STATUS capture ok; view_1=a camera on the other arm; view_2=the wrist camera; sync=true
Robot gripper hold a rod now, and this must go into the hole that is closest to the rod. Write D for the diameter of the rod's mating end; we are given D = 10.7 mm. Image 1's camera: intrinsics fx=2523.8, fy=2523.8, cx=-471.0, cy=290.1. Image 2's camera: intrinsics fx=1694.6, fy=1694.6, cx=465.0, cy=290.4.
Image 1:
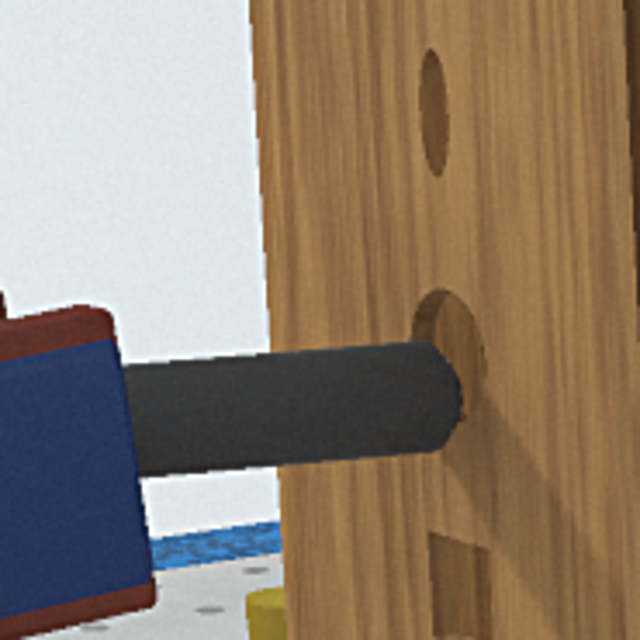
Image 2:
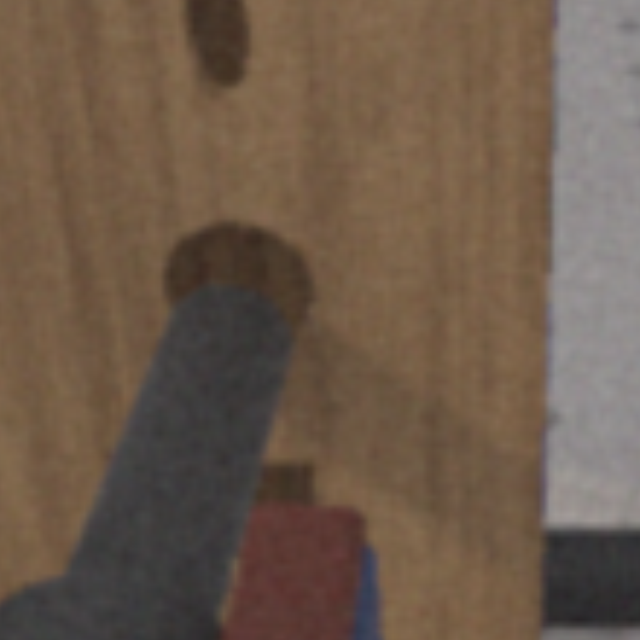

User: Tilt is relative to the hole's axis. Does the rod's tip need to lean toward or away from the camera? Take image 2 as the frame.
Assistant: It needs to lean toward the camera.
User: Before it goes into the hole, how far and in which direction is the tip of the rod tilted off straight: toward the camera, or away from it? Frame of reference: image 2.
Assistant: 2° away from the camera
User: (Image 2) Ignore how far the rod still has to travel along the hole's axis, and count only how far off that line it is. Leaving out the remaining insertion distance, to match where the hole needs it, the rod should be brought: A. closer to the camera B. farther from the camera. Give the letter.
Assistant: A
